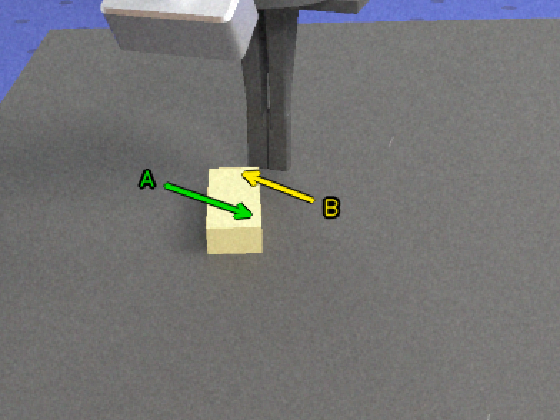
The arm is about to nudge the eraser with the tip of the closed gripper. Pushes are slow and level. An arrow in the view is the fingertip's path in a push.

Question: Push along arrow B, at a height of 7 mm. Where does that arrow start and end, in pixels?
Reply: From [312, 200] to [245, 174]

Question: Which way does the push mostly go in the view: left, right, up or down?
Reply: left

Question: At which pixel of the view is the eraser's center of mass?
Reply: [234, 208]

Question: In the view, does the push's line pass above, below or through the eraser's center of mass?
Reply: Above it

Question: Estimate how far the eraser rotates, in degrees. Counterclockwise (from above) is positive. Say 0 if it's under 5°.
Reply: 19
